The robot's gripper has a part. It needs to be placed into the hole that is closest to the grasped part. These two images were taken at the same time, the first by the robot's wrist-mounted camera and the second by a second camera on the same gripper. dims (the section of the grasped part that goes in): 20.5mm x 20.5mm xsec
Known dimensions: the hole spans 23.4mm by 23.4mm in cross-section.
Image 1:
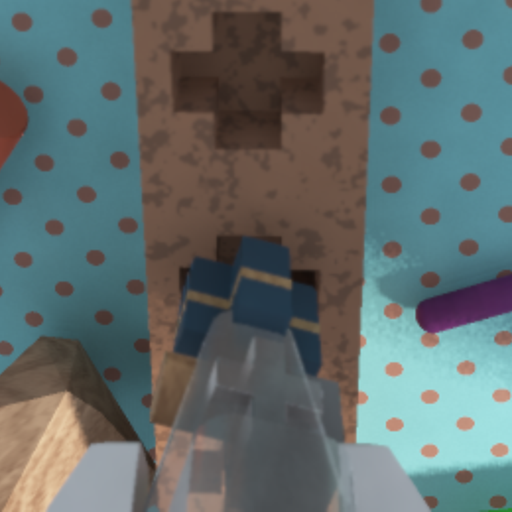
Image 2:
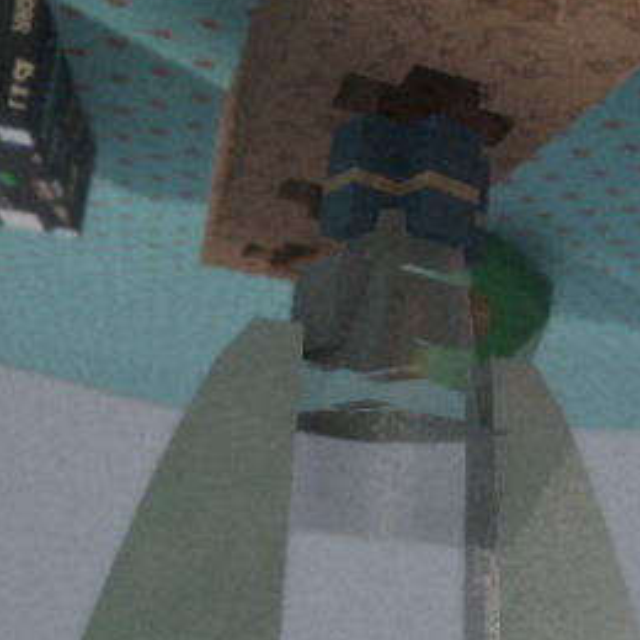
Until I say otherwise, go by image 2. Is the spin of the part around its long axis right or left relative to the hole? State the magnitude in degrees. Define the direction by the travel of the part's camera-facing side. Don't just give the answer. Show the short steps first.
Across its tip, its midline runs from [351, 119] to [472, 167]
Matched to the hole, that would run from [343, 126] to [482, 161]
So it's rolled about 16° right
So: right, 16°
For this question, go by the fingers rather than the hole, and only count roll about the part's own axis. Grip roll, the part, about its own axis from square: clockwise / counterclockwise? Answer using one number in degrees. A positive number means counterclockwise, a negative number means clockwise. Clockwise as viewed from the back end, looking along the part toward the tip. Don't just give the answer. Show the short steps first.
Across its tip, its midline runs from [351, 119] to [472, 167]
Square in the fingers, that would run from [342, 127] to [482, 160]
So it's rolled about 18° clockwise
So: -18
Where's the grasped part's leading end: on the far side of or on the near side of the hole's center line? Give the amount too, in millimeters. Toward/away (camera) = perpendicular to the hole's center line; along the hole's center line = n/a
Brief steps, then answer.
Image 2: tip at [414, 144], hole at [425, 113]
Image 1: tip at [248, 289], hole at [249, 294]
Let g be the gap along the axis, d the offset away from image 2's camera, and s the offset to the right in image 2
s ≈ -1.0 mm
In image 2 it looks 4.2 mm out along the axis: 0.91 g + 0.42 d = 4.2
In image 1 it looks -0.8 mm out along the axis: 0.68 g - 0.7 d + 0.22 s = -0.8
Solving: g = 2.9 mm, d = 3.7 mm
So: far side, 3.7 mm
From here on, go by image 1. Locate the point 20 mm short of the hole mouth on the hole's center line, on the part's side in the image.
[245, 400]
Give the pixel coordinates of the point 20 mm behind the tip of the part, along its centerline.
[244, 398]
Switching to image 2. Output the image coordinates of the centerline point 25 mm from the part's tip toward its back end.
[392, 326]
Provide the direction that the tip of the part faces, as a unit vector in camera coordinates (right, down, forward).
[0.10, -0.98, 0.17]
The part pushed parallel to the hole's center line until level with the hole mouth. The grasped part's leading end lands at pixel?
[416, 123]
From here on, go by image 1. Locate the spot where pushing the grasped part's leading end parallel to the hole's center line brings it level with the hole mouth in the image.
[249, 276]
